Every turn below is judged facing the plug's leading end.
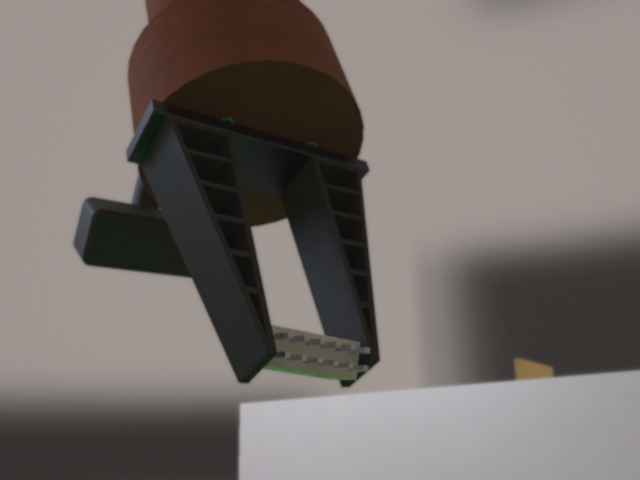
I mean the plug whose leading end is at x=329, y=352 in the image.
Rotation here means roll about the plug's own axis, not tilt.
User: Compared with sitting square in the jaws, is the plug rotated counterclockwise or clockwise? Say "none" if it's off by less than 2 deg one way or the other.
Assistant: clockwise
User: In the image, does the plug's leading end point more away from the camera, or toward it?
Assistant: toward
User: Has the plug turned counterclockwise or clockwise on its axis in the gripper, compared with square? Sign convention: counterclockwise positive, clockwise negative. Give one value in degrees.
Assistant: -5
